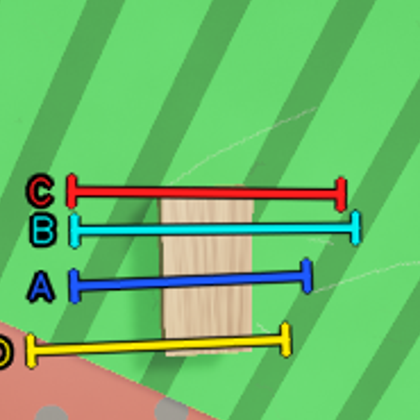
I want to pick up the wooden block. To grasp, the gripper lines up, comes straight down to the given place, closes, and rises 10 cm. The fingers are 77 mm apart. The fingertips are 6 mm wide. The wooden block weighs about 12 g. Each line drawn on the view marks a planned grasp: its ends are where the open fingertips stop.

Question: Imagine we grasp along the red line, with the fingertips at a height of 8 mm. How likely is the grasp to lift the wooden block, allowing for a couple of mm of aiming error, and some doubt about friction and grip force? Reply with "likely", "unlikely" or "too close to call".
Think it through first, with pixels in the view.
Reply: Open fingertips: [71, 191] and [340, 194]
Way in: clear.
The fingers overlap it by 9 mm from their tips.
Width at the pads: 24 mm
Once gripped, the pads press on it head-on.
Weight: about 12 g
Center of mass: [204, 270], 22 mm horizontally from the middle of where it's gripped
The pads can hold that.
Answer: likely
